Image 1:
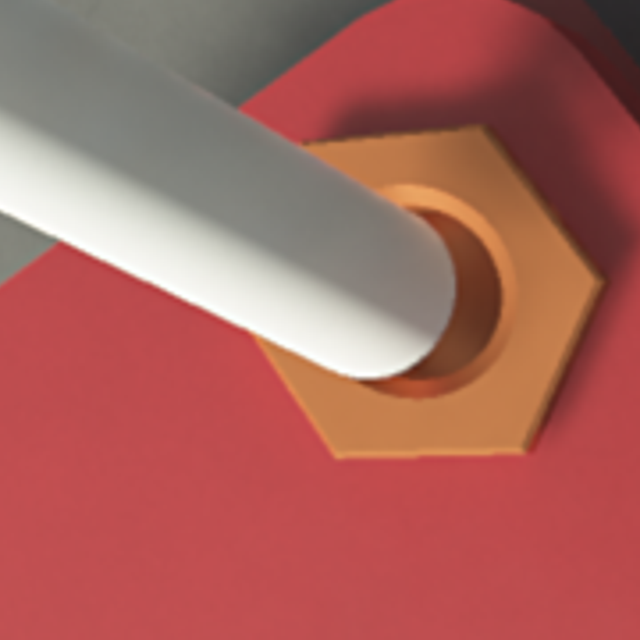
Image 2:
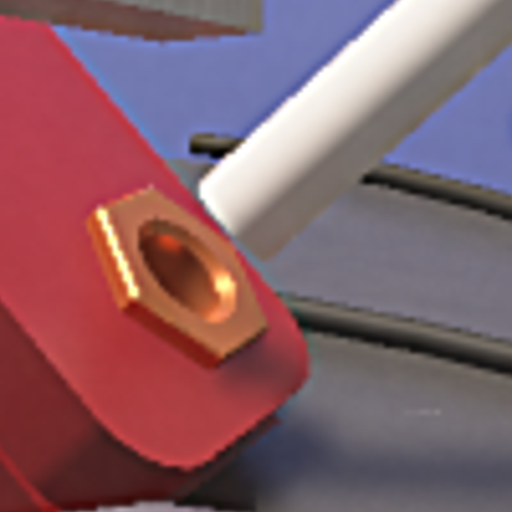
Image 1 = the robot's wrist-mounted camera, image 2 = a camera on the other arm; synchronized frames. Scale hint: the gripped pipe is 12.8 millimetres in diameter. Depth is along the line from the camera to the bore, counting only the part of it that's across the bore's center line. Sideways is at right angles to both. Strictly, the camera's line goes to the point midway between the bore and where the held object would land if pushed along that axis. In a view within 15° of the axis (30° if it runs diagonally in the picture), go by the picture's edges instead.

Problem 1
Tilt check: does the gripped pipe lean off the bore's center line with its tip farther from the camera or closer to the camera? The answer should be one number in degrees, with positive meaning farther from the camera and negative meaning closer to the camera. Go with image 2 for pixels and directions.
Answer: -16

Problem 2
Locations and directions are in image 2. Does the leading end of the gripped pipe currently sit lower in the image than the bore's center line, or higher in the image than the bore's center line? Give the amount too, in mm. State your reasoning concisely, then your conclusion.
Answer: Tip at (234, 222), bore at (187, 268)
Gap along the axis ≈ 9.4 mm
Pushed straight in, it lands at (186, 268)
Its miss has a component of 0.7 px up in the image
Scale that way ≈ 7.87 px/mm
Offset = 0.7 / 7.87 = 0.1 mm
Answer: 0.1 mm higher
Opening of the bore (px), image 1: (407, 291)
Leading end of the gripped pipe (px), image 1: (370, 289)
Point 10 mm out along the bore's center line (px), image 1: (368, 288)
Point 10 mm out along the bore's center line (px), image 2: (238, 219)
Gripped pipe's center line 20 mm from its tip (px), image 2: (354, 114)
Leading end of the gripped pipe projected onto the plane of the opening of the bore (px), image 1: (407, 292)

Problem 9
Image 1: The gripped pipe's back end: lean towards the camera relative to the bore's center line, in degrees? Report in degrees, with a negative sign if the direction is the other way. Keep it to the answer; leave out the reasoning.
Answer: -10
